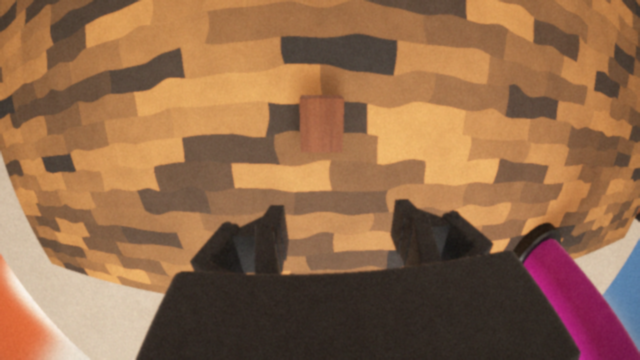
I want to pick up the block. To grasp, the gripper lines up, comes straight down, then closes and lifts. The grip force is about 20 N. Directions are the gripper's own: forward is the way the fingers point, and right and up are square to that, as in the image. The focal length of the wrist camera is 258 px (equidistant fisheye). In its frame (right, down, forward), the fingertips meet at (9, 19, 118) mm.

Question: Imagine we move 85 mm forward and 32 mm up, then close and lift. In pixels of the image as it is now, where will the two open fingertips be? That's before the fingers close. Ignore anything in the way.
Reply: (294, 114) and (364, 112)

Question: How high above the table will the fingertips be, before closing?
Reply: 7 mm

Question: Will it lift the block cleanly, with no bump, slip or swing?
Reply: Yes

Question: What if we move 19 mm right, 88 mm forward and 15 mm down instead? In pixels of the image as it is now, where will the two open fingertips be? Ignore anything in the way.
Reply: (322, 170) and (384, 168)

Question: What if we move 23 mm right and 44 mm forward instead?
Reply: (331, 179) and (409, 175)

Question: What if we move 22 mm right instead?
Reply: (334, 221) and (434, 214)
